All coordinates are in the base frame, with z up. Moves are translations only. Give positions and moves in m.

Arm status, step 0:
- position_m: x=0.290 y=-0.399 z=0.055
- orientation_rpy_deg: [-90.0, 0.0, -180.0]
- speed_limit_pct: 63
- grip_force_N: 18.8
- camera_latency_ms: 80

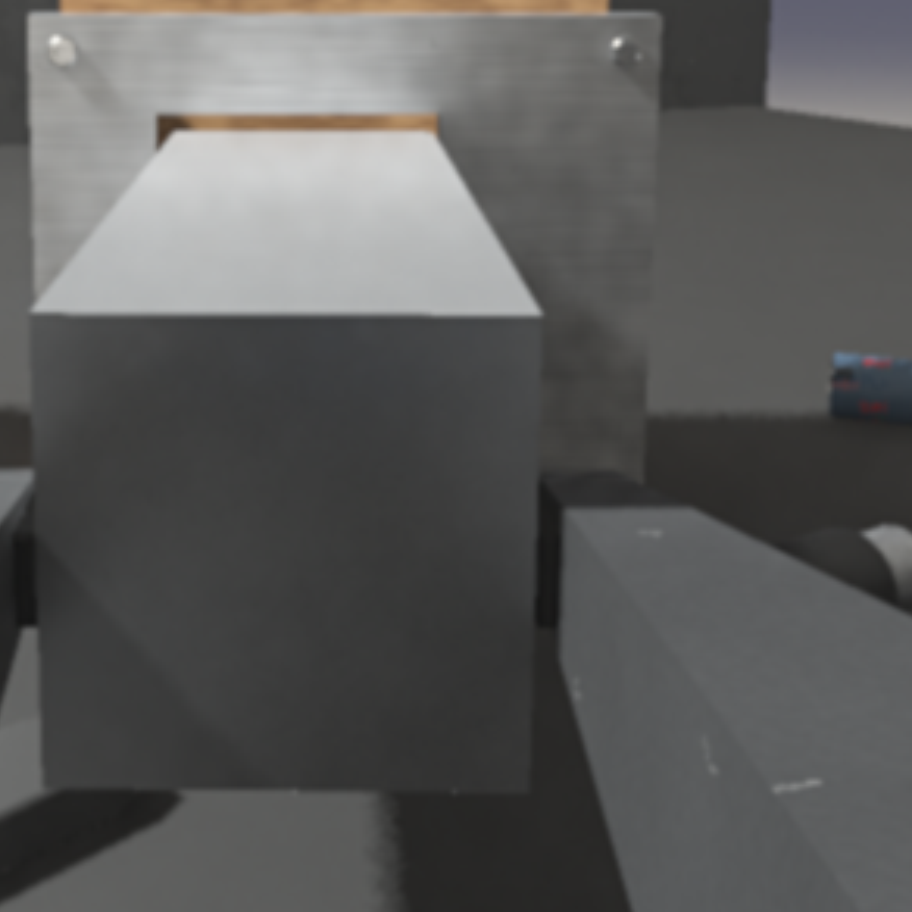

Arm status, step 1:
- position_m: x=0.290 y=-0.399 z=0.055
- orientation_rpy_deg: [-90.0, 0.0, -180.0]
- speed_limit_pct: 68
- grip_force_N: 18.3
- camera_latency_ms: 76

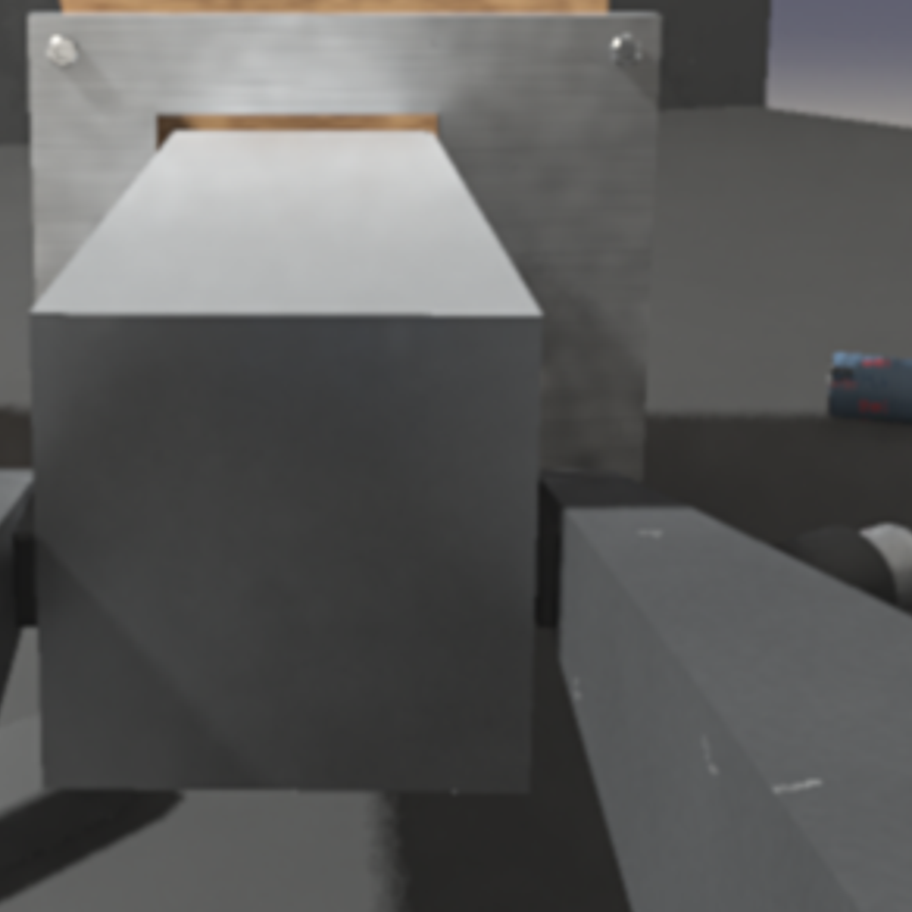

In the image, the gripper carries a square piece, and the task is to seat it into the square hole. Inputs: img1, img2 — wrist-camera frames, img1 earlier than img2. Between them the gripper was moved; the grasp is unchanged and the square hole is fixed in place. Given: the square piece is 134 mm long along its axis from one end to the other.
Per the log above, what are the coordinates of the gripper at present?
x=0.290 y=-0.399 z=0.055

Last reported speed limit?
68%

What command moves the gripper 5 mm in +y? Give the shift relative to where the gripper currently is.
x=0.000 y=0.005 z=0.000
